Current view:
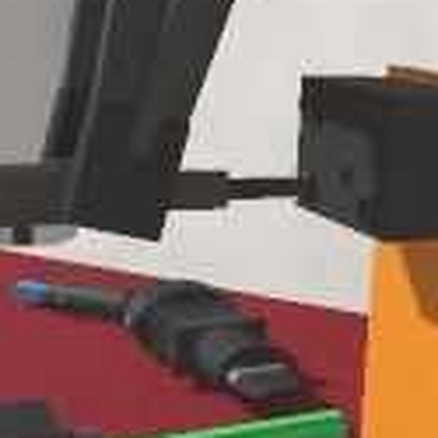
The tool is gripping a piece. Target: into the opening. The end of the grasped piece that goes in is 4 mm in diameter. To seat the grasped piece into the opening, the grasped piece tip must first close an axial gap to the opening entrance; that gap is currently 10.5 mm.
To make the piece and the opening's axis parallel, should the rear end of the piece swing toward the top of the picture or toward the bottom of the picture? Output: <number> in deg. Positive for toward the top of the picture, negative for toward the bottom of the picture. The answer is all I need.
-0.7
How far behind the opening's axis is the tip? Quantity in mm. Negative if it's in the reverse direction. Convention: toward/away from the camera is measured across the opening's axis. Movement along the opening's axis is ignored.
0.2
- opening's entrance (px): (346, 179)
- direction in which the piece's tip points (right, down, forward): [0.87, -0.07, 0.49]
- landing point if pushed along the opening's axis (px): (346, 185)
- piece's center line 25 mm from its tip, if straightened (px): (176, 192)
